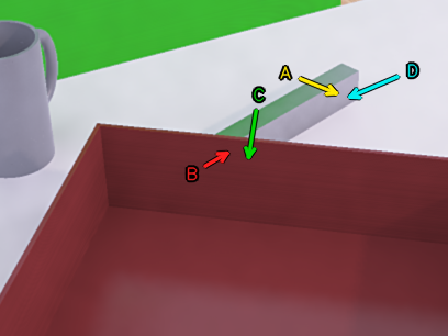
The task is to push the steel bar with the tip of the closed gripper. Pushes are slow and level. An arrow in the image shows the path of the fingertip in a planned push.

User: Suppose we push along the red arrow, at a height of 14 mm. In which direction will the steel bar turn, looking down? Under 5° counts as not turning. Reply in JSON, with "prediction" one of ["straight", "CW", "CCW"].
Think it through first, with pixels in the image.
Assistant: The push goes from [205, 166] to [227, 153].
In the image, it goes mostly right.
The center of mass is at [290, 115].
The push's line passes through the center of mass.
Pushing right, through the center of mass, slides it with almost no turn.
Answer: {"prediction": "straight"}
